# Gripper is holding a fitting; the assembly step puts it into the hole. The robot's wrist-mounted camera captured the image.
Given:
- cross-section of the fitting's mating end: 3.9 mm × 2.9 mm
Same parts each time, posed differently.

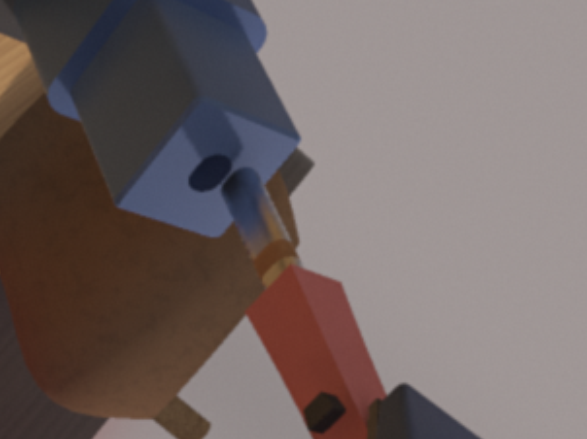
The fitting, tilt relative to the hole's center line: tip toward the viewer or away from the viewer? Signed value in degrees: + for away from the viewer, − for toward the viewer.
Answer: 0
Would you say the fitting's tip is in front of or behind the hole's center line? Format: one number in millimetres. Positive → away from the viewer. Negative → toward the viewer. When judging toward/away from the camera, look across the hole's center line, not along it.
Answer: 1.4
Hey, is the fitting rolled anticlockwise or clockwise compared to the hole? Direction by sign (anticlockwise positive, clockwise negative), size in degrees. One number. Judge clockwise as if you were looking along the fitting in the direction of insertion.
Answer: -2
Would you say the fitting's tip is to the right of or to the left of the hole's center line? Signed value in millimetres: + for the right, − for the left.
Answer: 2.0
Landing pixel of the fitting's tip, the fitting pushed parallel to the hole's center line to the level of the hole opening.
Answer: [235, 173]

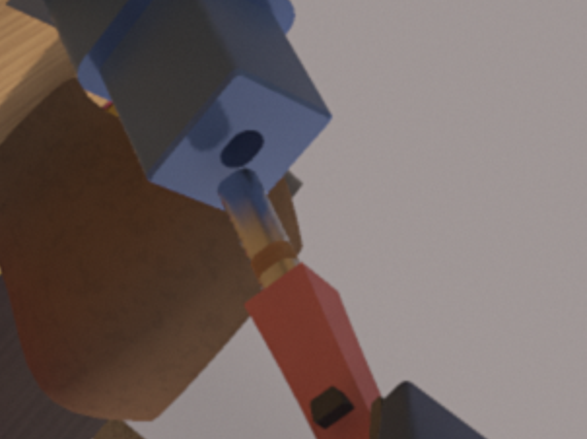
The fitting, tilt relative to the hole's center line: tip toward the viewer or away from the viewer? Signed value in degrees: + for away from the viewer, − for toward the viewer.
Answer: -1
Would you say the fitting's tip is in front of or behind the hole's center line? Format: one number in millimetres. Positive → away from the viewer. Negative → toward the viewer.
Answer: 1.5
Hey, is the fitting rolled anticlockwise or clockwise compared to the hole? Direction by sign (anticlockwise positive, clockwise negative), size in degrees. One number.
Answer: -15
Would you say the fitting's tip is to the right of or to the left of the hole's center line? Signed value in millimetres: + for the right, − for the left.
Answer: -1.8
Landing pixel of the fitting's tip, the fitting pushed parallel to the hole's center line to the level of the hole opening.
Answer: [229, 168]
